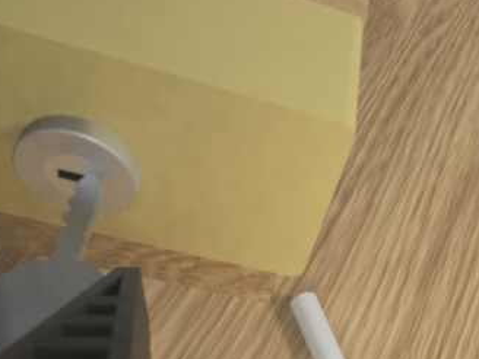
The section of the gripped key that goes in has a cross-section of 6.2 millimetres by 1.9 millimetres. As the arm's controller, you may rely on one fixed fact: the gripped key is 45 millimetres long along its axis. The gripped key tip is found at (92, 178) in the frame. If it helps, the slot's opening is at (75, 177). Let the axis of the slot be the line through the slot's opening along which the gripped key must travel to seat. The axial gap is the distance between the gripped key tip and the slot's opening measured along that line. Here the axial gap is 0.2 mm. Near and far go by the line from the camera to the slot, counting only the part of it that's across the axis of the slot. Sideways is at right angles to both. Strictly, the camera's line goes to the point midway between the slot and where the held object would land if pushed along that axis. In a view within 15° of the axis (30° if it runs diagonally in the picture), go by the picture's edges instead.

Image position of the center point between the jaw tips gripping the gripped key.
(59, 294)
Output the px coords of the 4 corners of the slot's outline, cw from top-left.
(57, 168), (93, 176), (93, 185), (57, 177)
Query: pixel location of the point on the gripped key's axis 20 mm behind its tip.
(64, 255)
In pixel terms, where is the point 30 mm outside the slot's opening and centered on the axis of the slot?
(26, 291)
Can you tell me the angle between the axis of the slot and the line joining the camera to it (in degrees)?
48
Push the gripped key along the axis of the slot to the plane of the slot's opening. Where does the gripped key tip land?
(92, 178)
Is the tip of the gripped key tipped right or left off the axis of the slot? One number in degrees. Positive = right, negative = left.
-2
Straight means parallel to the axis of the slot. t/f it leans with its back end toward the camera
false
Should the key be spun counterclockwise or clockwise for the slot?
Clockwise
